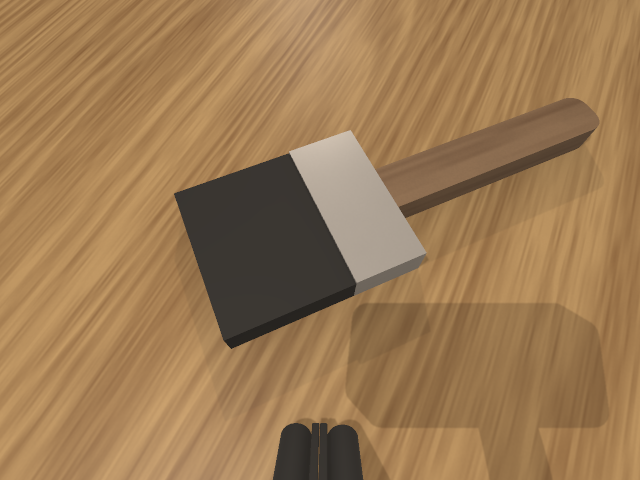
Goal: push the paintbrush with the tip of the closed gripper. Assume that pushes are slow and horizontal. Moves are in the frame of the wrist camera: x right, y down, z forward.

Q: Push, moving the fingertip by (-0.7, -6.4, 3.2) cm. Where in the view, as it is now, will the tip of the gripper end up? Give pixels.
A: (299, 226)

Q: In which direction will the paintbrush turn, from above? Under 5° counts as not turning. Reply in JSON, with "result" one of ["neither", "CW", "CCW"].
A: {"result": "CW"}

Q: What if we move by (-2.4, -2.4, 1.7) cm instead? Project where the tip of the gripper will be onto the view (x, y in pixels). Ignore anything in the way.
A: (244, 344)
